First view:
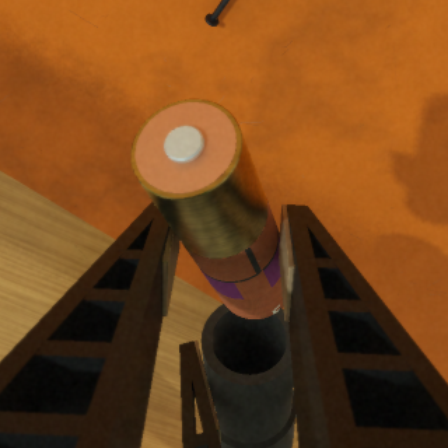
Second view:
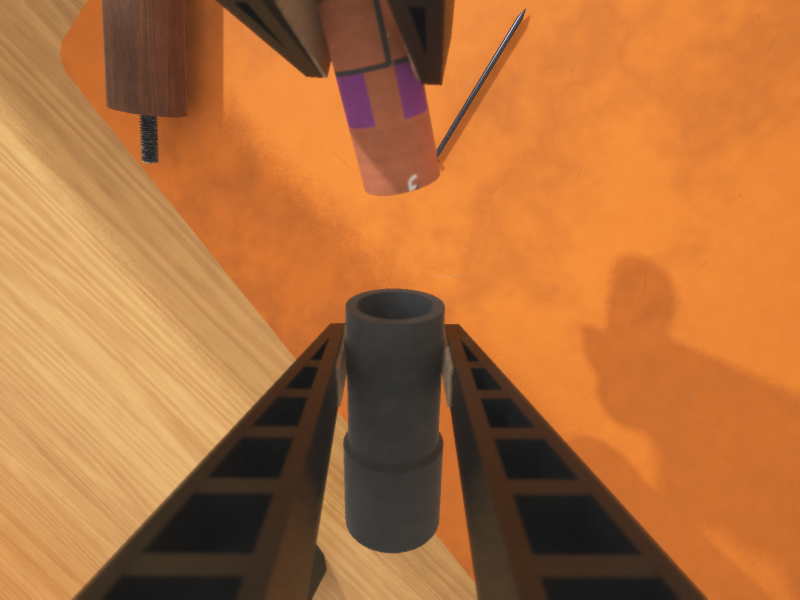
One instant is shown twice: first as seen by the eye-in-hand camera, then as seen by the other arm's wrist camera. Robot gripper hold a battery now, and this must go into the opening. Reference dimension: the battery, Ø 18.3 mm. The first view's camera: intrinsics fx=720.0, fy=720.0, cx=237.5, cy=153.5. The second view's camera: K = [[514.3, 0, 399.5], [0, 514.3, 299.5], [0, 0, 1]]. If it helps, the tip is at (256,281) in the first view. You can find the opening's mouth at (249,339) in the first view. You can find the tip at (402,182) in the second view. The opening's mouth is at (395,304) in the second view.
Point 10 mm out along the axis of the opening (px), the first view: (249,320)
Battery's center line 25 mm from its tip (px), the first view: (235,241)
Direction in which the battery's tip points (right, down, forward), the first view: [0.19, 0.48, 0.86]
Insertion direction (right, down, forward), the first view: [0.02, 0.67, 0.74]
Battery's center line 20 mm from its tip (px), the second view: (383,94)
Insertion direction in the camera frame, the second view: [-0.02, 0.94, 0.35]
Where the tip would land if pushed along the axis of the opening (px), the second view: (400,307)
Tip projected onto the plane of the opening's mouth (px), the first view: (256,345)
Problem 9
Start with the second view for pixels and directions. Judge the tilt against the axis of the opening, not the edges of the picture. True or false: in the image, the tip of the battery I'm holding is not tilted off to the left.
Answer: True
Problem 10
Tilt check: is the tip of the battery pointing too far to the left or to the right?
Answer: right
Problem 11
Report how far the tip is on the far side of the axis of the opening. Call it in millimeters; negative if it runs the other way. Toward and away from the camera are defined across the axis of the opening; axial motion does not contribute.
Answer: -2.2
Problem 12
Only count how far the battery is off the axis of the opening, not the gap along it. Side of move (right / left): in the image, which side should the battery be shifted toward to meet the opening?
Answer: Left
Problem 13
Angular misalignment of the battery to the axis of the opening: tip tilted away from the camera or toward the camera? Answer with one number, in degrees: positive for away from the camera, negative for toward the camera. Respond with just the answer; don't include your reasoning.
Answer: 10
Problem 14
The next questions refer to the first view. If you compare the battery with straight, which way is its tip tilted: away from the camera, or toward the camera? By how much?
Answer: Away from the camera, 13 degrees
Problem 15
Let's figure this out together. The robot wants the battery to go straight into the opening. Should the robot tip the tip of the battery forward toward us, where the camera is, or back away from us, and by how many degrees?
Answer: Forward toward us, 13 degrees.
